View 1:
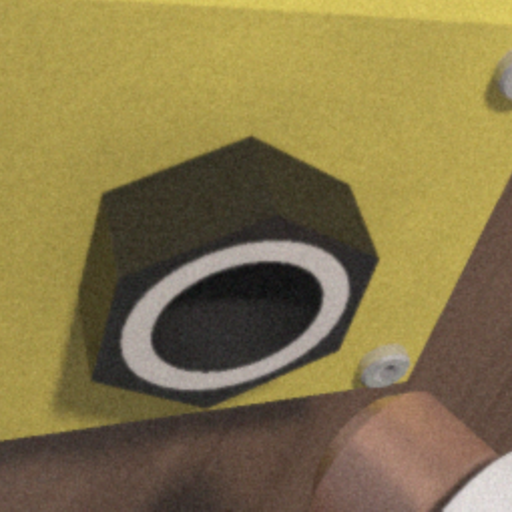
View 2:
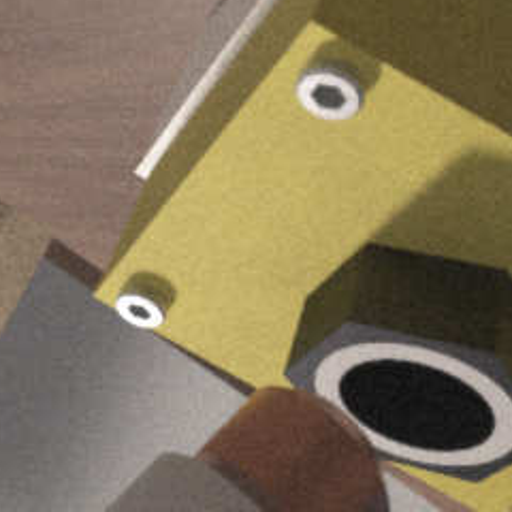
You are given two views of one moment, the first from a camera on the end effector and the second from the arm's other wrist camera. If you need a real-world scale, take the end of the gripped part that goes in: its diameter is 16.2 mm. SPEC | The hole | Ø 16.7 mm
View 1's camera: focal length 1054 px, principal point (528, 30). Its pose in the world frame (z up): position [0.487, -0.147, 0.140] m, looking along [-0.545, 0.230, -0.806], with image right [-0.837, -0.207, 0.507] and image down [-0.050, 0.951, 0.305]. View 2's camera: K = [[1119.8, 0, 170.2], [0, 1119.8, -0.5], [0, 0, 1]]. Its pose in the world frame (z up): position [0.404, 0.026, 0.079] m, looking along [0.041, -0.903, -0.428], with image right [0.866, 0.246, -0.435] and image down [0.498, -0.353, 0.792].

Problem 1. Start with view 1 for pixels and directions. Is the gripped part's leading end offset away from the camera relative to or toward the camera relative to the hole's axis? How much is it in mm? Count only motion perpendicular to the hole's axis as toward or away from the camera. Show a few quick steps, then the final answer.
View 1: tip at (358, 445), hole at (239, 318)
View 2: tip at (332, 438), hole at (415, 406)
Let g be the gap along the axis, d the offset away from view 1's camera, and s the offset to the right in view 1
s ≈ 7.2 mm
In view 1 it looks 15.4 mm out along the axis: 0.82 g + 0.58 d - 0.02 s = 15.4
In view 2 it looks 4.8 mm out along the axis: 0.86 g - 0.52 d - 0.02 s = 4.8
Solving: g = 11.8 mm, d = 10.1 mm
=> away, 10.1 mm
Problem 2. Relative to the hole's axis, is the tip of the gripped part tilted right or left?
left
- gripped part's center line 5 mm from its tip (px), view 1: (393, 479)
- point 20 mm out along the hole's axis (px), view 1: (291, 507)
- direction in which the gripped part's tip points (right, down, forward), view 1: [-0.74, -0.46, 0.48]
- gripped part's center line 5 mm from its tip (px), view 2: (300, 475)
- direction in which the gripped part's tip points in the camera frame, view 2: [0.68, -0.47, 0.56]
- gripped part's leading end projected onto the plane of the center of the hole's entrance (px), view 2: (358, 334)
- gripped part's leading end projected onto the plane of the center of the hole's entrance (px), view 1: (325, 346)
